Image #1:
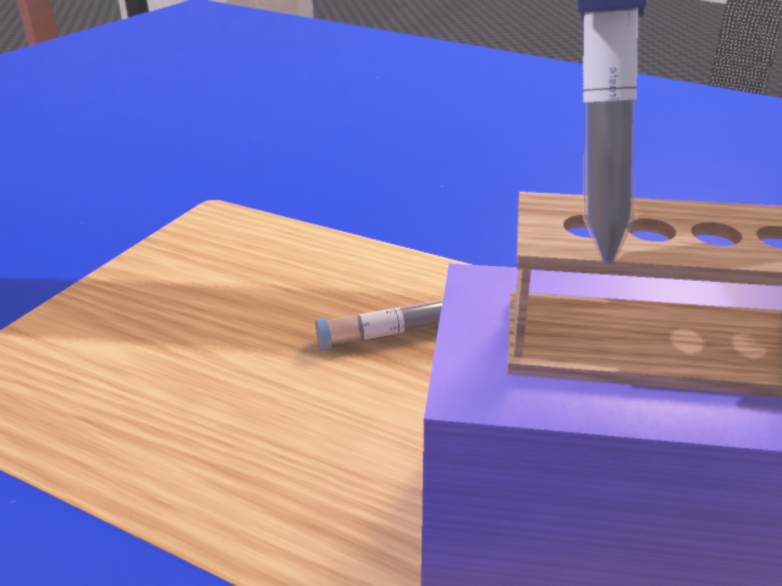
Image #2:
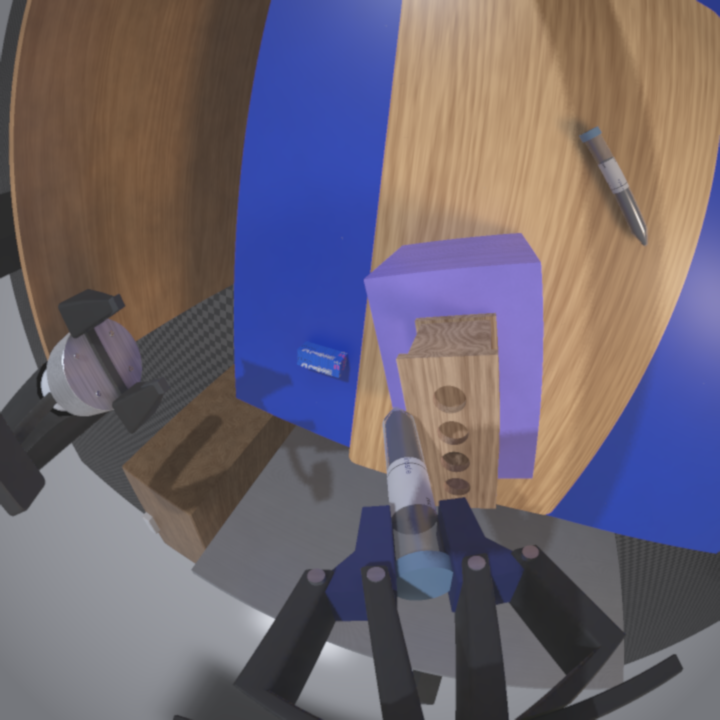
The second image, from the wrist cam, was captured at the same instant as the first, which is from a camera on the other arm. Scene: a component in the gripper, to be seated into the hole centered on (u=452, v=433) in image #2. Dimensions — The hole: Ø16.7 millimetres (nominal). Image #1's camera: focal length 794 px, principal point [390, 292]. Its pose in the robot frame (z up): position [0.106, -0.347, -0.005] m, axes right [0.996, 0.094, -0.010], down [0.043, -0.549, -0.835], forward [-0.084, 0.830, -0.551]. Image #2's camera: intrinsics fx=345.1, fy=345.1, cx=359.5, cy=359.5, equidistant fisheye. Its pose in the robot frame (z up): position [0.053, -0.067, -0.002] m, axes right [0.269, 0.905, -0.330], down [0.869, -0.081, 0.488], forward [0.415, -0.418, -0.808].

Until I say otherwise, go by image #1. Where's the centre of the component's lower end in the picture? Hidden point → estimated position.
[608, 262]
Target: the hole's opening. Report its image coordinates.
[651, 229]
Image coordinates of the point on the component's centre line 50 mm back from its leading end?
[609, 101]
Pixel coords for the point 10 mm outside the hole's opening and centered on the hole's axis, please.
[656, 203]
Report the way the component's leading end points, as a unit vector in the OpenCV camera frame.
[0.05, 0.98, 0.21]
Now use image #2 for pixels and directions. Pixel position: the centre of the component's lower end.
[396, 409]
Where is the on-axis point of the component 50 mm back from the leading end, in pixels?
[406, 472]
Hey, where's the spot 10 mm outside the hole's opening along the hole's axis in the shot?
[450, 446]
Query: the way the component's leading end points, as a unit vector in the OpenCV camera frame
[0.01, -0.36, 0.93]
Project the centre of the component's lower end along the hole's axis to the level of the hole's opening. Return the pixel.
[397, 407]
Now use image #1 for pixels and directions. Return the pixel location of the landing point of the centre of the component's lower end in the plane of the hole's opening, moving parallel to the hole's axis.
[607, 268]
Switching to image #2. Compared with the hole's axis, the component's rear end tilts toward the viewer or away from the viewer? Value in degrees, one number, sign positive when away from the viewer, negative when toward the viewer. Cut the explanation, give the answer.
-12.3
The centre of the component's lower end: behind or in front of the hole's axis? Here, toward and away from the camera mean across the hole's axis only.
In front
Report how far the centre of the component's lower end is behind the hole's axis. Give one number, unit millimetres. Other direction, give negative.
-7
